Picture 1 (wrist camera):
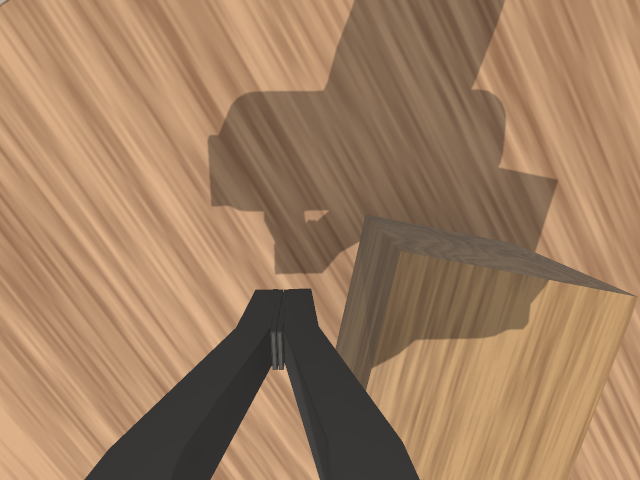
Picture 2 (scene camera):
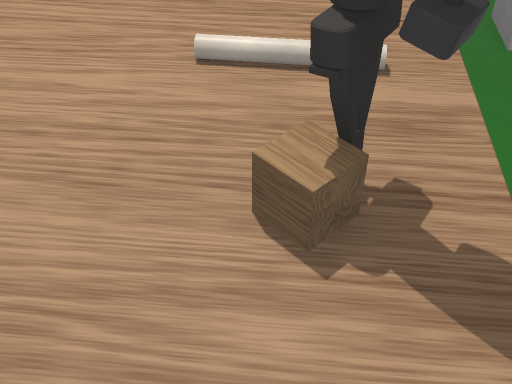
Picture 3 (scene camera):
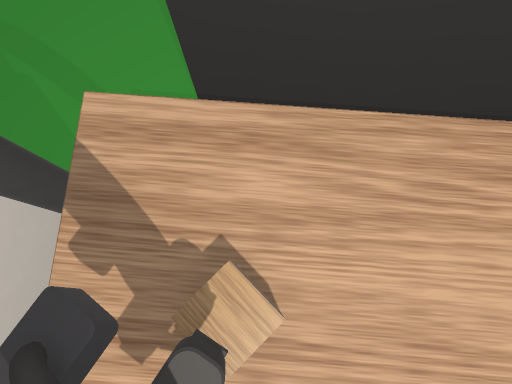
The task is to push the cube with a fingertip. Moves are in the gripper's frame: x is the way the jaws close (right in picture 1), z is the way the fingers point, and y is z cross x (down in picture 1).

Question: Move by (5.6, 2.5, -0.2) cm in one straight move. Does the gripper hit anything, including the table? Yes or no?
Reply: Yes

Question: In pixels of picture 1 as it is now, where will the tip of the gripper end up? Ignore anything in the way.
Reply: (442, 368)

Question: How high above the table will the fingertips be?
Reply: 2.5 cm

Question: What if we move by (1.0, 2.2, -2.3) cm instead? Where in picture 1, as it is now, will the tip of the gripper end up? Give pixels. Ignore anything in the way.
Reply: (315, 404)
